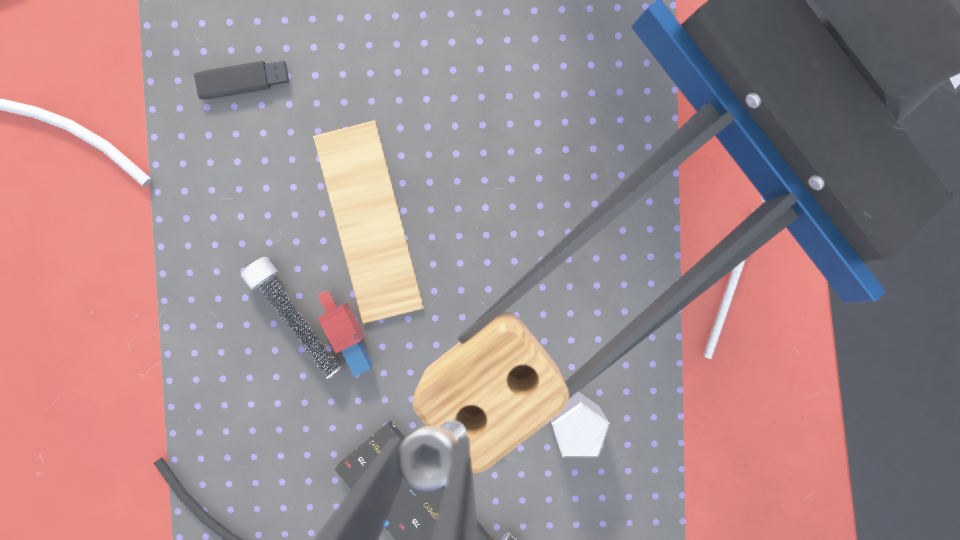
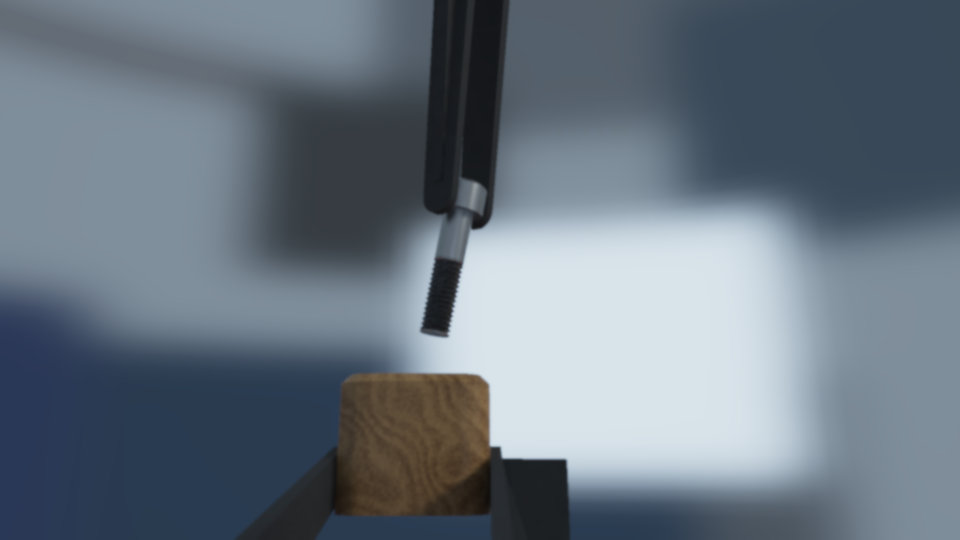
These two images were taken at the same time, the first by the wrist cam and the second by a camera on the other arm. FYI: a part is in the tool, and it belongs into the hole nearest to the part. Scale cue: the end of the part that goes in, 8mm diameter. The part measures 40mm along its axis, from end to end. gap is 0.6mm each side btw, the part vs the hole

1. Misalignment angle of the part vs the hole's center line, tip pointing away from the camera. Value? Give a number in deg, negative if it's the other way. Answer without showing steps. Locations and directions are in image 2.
+4
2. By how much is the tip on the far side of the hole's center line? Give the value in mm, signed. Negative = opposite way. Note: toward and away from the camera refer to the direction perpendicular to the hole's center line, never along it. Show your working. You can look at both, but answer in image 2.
Image 2: tip at (434, 334), hole at (420, 388)
Image 1: tip at (452, 435), hole at (471, 420)
Let g be the gap along the axis, d the offset away from image 2's camera, and s the offset to the right in image 2
s ≈ 3.2 mm
In image 2 it looks 13.2 mm out along the axis: 0.99 g - 0.12 d = 13.2
In image 1 it looks 4.3 mm out along the axis: 0.28 g + 0.74 d - 0.61 s = 4.3
Solving: g = 13.7 mm, d = 3.3 mm
Answer: +3.3
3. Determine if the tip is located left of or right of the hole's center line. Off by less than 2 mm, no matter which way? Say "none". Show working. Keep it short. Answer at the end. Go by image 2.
Tip at (434, 334), hole at (420, 388)
Gap along the axis ≈ 13.6 mm
Pushed straight in, it lands at (433, 389)
Its miss has a component of 13.1 px right
Scale that way ≈ 4.15 px/mm
Offset = 13.1 / 4.15 = 3.2 mm
Answer: right
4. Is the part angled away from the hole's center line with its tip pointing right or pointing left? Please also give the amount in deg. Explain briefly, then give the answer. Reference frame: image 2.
Tip at (434, 334)
30 mm back along its center line: (457, 221)
If it were straight, that would be at (436, 221)
The difference has a component of 20.6 px right
At about 3.84 px/mm, that's 20.6 / 3.84 = 5.4 mm
Its tail end leans asin(5.4 / 30) = 10° that way, so its tip points left
Answer: left, 10°
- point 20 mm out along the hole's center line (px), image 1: (468, 443)
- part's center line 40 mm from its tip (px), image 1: (425, 460)
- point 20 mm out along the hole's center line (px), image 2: (422, 306)
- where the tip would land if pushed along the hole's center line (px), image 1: (455, 420)
